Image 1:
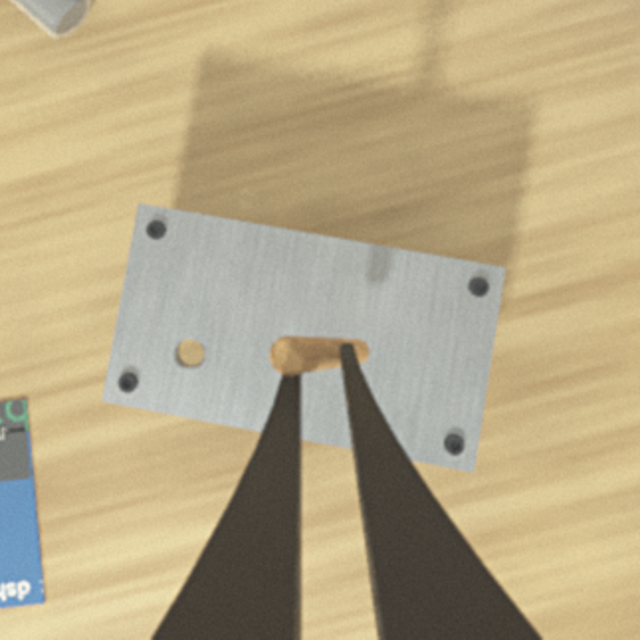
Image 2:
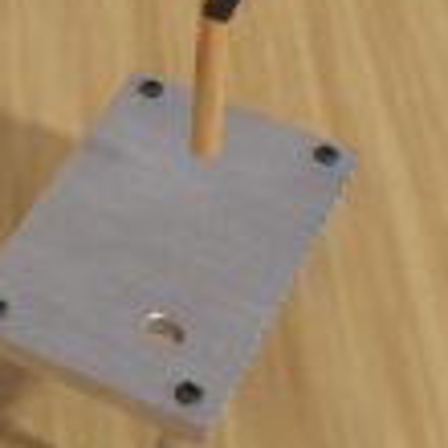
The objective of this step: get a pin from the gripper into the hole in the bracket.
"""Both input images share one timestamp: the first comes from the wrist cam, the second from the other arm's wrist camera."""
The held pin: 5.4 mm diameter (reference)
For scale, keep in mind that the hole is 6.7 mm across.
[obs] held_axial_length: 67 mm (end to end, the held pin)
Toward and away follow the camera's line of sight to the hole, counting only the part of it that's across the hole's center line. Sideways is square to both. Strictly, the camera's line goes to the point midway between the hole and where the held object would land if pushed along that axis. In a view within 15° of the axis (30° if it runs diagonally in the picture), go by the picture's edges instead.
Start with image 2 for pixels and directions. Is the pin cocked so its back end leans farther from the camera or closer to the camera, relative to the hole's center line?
closer
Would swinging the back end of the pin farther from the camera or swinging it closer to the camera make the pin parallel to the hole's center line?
farther
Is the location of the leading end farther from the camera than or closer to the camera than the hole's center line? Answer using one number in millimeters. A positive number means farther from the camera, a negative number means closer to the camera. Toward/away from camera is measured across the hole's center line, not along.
38.6
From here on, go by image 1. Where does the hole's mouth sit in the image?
x=189, y=353
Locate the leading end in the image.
x=357, y=351
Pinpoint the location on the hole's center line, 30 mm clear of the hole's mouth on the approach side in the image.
x=166, y=378
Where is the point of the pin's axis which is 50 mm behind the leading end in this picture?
x=311, y=354
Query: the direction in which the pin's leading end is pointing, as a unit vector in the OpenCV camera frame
[0.25, 0.22, 0.94]
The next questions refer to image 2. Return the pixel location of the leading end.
x=204, y=149
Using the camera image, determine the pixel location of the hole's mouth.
x=165, y=329
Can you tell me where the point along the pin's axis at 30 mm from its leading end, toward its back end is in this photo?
x=212, y=36
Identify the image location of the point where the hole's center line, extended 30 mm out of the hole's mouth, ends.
x=205, y=203
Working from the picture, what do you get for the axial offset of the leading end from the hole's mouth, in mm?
11.1 mm
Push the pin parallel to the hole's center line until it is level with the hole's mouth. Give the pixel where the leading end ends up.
x=190, y=193
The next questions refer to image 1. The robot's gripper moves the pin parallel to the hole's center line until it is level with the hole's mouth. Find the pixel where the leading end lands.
x=354, y=343
